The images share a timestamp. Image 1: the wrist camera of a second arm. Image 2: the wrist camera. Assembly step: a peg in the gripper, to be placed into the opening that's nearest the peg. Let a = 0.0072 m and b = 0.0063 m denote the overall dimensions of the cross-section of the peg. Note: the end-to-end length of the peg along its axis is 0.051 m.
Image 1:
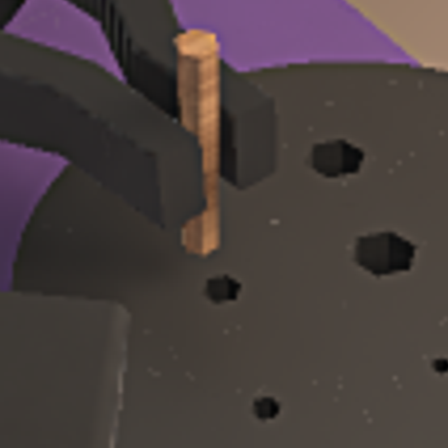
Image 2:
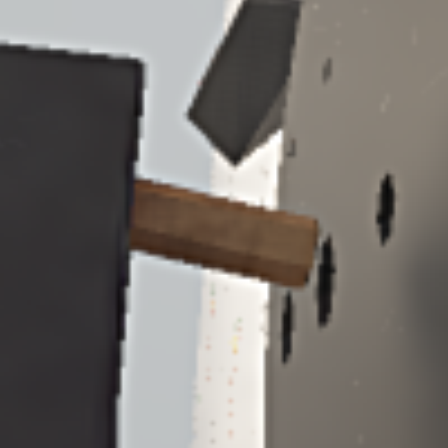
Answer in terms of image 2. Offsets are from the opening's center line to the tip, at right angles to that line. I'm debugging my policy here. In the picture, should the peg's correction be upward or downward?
Upward
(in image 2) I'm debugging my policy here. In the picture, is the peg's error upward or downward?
Downward
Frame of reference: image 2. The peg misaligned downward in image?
Yes
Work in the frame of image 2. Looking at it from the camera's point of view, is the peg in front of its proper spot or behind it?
front
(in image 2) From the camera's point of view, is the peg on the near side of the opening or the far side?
The near side.
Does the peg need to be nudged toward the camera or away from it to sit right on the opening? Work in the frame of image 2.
Away from it
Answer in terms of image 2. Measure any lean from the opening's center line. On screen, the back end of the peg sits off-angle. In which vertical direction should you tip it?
Down
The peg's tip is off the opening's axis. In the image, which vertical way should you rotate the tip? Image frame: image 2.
Up
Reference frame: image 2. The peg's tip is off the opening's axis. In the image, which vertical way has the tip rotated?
Down
